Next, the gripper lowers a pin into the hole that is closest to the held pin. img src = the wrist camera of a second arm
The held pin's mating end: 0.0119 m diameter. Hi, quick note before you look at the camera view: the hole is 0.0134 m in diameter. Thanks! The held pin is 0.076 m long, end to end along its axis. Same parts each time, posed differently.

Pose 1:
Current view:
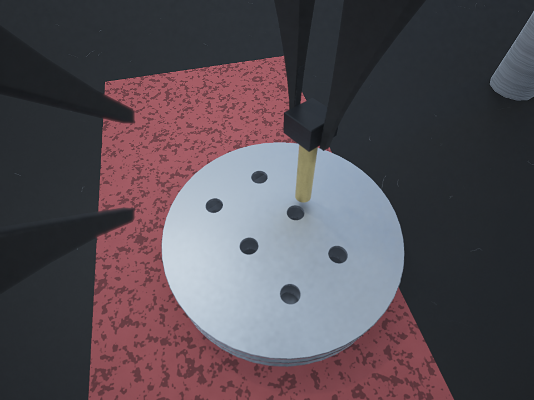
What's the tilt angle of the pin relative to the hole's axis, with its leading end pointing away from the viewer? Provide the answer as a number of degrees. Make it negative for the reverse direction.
-4
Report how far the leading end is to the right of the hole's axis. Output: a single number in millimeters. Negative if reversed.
+3.7
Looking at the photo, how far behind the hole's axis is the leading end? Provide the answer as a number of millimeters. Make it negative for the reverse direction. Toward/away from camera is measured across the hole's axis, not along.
+9.9
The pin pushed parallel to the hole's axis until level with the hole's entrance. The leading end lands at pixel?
[302, 202]
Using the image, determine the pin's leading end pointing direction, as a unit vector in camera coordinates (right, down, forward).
[0.02, 0.63, 0.78]
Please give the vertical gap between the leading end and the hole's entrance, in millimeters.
6.5

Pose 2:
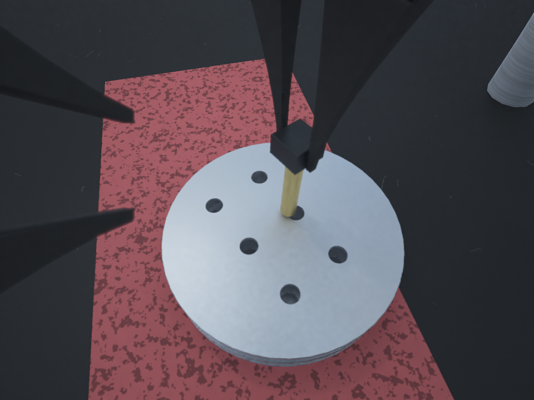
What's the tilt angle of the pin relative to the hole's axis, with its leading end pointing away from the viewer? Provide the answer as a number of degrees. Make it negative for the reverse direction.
-2
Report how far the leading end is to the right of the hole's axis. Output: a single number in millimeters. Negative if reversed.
-5.8
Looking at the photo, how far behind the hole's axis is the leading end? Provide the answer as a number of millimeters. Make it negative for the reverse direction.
+0.3
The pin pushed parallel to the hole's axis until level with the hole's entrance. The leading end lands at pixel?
[287, 211]
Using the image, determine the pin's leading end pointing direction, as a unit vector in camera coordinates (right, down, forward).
[-0.03, 0.58, 0.81]
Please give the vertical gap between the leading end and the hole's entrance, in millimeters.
0.3

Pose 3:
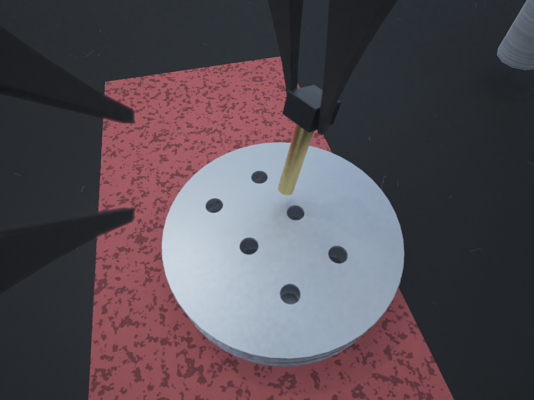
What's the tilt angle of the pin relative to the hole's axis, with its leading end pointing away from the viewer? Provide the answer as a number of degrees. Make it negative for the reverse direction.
-13
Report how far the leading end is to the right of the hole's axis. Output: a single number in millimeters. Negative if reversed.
-9.4
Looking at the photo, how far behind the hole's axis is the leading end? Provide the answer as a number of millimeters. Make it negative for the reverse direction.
+9.6
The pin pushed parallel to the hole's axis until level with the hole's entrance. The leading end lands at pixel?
[284, 200]
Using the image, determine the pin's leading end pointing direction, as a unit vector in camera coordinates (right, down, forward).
[-0.19, 0.70, 0.69]
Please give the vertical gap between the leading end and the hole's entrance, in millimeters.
12.6

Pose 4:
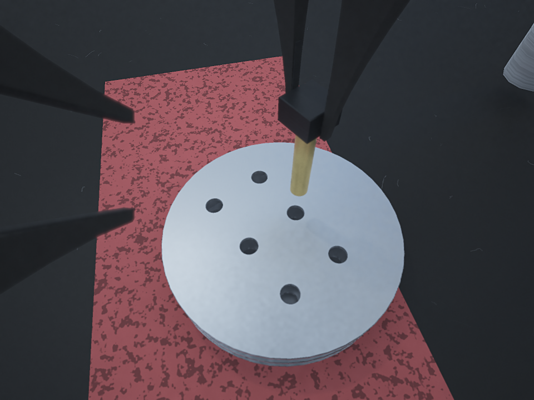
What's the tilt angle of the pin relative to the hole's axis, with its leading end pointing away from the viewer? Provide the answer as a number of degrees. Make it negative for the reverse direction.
0
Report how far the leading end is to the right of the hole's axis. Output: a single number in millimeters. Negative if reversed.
0.0
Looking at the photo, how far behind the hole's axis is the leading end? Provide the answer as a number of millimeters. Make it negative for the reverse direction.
0.0
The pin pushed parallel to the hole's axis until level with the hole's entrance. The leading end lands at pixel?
[295, 212]
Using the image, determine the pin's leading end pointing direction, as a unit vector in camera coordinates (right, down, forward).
[0.00, 0.56, 0.83]
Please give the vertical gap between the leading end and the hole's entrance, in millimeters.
28.1

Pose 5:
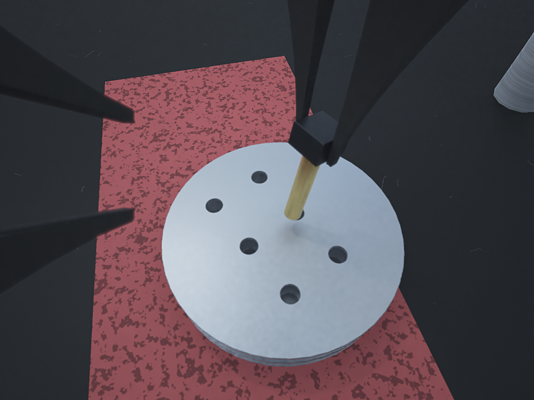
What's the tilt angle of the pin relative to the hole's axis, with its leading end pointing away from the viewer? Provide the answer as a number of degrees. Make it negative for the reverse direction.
-9
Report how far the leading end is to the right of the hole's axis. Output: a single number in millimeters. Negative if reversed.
-2.5
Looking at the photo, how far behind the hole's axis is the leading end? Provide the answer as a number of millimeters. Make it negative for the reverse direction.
-9.8
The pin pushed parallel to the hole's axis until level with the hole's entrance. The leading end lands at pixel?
[290, 223]
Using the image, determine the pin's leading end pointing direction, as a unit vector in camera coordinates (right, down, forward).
[-0.16, 0.65, 0.74]
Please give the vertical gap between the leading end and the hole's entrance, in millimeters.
11.8

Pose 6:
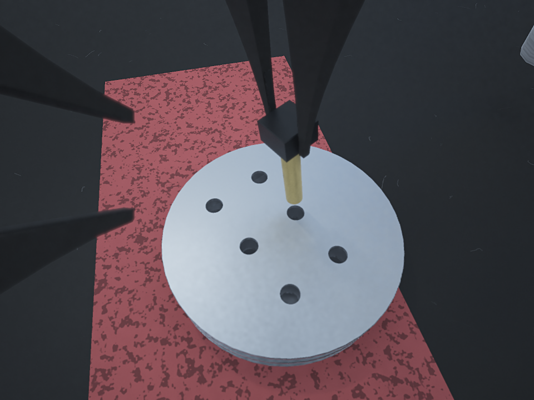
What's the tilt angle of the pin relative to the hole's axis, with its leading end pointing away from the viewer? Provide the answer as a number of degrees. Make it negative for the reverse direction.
+3
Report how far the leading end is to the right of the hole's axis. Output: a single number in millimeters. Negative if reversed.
-2.2
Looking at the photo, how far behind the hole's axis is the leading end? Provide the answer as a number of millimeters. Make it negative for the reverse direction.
+1.6
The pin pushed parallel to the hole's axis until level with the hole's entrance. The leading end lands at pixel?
[292, 210]
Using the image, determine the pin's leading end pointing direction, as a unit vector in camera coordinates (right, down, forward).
[0.12, 0.53, 0.84]
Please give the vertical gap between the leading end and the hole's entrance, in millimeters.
15.8

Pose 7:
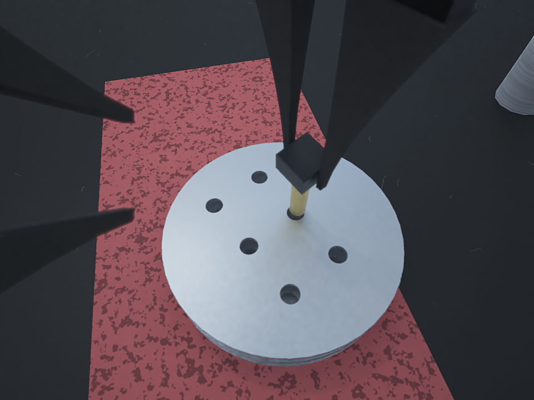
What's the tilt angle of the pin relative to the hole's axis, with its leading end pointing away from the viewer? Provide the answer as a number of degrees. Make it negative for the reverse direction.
+11
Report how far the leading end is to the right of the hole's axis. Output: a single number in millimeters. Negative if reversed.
+1.0
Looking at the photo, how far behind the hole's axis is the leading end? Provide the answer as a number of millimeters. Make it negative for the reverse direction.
+1.6
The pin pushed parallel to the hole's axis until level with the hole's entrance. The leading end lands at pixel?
[297, 211]
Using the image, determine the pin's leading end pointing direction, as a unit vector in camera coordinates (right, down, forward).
[0.03, 0.40, 0.92]
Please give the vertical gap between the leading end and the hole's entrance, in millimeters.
2.3

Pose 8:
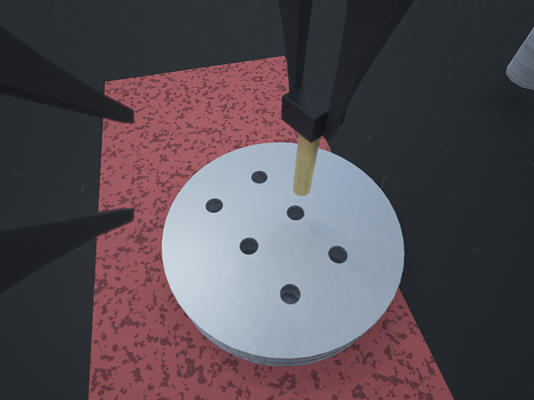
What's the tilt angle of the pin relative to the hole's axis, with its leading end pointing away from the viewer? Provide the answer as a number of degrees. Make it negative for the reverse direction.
0
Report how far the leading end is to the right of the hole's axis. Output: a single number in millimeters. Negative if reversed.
+1.8
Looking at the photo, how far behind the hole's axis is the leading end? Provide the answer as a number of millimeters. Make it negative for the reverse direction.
-0.7
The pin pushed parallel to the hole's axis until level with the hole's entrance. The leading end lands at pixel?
[297, 213]
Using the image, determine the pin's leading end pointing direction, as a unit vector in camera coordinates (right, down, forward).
[0.00, 0.56, 0.83]
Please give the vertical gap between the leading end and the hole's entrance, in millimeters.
29.7
